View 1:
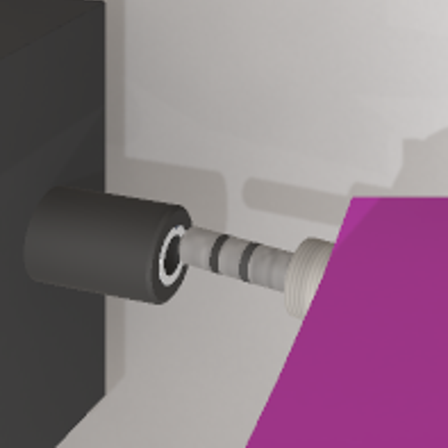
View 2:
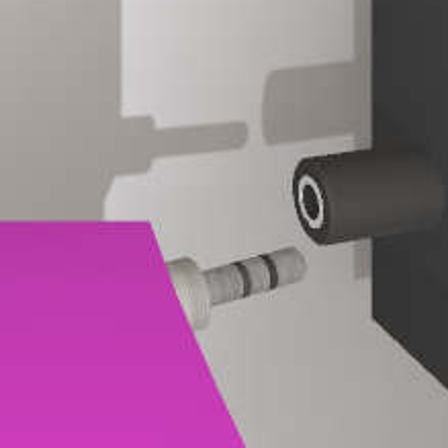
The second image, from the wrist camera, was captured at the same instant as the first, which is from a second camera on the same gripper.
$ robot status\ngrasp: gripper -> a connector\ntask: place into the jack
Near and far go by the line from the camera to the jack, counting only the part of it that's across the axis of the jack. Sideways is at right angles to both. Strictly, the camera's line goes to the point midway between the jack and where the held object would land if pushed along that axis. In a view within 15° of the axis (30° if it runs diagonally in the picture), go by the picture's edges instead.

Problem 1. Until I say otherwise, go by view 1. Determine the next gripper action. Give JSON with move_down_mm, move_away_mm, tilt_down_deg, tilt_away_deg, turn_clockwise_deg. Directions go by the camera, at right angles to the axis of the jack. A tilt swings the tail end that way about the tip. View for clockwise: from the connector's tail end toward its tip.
{"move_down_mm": 1.2, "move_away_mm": 6.2, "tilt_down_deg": -4, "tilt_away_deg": 7, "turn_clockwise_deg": 0}
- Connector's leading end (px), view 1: (186, 243)
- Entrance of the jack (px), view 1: (173, 254)
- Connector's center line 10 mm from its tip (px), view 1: (269, 267)
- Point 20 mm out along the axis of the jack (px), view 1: (349, 287)
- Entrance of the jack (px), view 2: (310, 201)
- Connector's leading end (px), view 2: (299, 262)
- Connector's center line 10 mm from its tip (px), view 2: (224, 284)
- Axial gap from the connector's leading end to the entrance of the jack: 0.42 cm
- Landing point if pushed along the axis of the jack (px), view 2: (332, 256)
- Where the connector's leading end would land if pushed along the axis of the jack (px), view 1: (149, 237)
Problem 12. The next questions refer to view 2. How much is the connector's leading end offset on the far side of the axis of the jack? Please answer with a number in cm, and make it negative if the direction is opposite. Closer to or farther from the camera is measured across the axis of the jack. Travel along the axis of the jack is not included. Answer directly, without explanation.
-0.22
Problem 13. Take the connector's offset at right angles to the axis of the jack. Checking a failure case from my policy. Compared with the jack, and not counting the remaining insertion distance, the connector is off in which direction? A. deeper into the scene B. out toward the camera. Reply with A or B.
B
